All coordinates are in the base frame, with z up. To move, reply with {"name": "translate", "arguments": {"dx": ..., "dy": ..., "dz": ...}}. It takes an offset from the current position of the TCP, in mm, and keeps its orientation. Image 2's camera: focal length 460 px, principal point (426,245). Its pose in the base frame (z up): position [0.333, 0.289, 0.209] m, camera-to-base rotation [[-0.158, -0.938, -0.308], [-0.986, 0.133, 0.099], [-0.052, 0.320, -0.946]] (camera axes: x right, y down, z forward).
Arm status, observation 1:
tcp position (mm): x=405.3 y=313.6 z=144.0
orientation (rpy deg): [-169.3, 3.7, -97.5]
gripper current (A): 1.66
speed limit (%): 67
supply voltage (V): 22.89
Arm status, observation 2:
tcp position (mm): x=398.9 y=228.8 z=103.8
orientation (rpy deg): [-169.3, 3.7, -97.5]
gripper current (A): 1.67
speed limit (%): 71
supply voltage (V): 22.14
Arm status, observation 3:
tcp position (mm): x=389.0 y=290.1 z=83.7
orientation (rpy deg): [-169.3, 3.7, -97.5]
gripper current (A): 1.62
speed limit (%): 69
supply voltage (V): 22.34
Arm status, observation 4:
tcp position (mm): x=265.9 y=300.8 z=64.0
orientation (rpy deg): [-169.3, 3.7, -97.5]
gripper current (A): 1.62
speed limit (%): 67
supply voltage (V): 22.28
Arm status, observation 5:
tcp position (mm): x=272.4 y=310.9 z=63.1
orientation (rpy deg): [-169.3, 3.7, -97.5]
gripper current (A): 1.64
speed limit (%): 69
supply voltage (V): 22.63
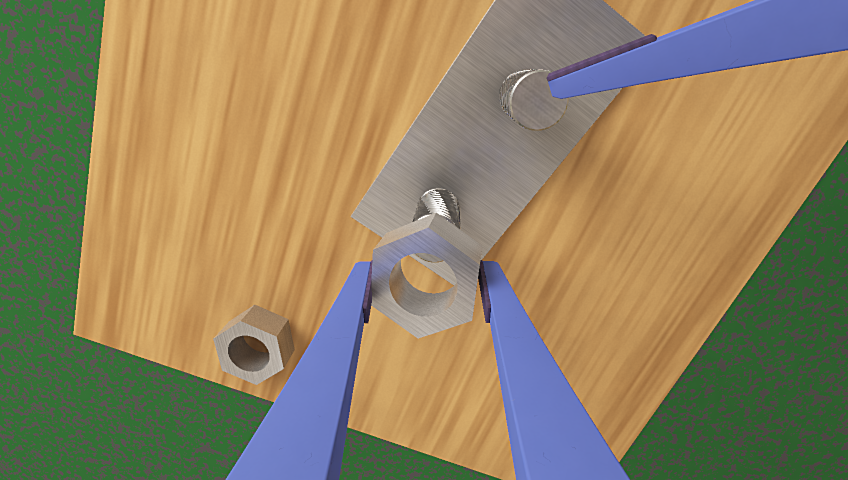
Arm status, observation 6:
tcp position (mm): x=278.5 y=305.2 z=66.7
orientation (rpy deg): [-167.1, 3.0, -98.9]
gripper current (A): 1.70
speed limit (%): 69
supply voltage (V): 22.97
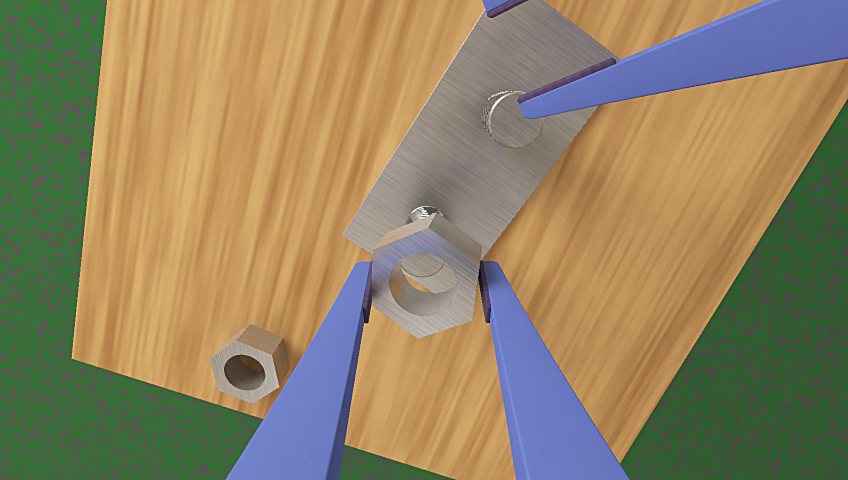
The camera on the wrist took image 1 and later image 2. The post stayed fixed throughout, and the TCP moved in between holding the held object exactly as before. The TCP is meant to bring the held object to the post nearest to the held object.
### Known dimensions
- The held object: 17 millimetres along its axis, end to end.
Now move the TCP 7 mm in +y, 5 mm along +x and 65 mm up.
{"name": "translate", "arguments": {"dx": 5.0, "dy": 7.0, "dz": 65.0}}
